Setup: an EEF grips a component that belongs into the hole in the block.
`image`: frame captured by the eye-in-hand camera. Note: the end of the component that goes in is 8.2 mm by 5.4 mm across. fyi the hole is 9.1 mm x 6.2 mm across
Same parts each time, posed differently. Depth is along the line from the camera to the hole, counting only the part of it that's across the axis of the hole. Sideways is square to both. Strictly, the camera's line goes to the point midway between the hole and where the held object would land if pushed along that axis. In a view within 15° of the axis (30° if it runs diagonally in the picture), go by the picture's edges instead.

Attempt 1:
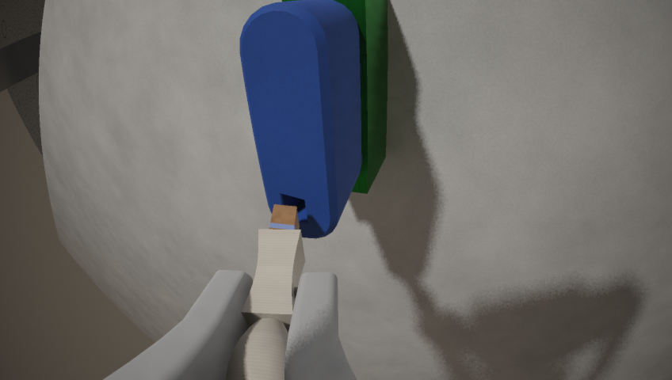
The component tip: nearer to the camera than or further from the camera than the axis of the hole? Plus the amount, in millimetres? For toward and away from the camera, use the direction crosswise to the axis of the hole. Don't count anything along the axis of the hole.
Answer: 1.1 mm nearer
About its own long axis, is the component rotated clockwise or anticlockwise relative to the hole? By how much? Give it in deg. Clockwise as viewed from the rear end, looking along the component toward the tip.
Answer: 3° clockwise
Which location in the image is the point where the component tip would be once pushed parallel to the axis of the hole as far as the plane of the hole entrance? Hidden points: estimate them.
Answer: (293, 206)

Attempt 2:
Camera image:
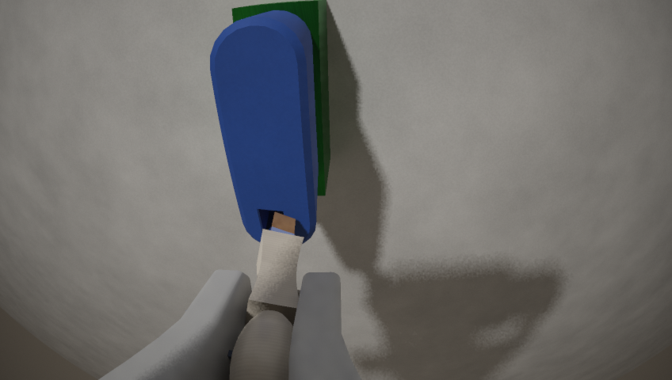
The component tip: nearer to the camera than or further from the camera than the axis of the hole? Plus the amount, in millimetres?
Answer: 0.7 mm nearer
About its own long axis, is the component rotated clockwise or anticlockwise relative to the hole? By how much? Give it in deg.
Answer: 17° clockwise
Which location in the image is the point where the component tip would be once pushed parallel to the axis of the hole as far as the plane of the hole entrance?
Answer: (283, 223)

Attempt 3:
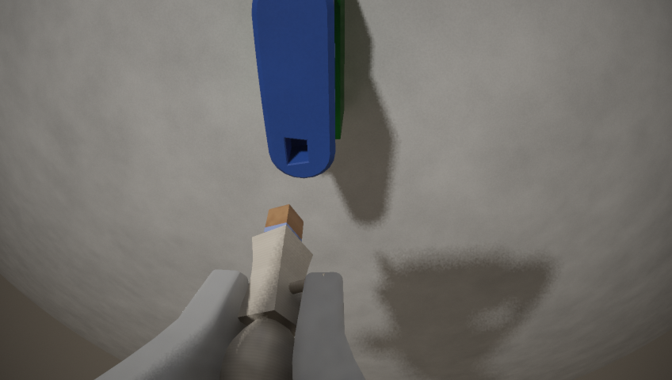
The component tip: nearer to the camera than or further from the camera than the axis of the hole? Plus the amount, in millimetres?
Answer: 4.6 mm further
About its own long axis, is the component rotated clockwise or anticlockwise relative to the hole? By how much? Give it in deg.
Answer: 27° anticlockwise
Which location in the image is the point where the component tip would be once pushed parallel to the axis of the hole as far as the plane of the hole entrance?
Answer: (295, 164)

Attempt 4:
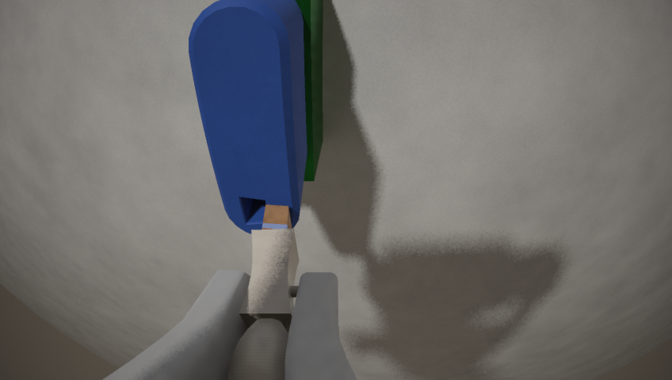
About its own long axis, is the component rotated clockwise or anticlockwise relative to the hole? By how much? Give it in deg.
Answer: 2° anticlockwise
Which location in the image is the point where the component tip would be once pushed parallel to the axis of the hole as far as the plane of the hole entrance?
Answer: (279, 213)
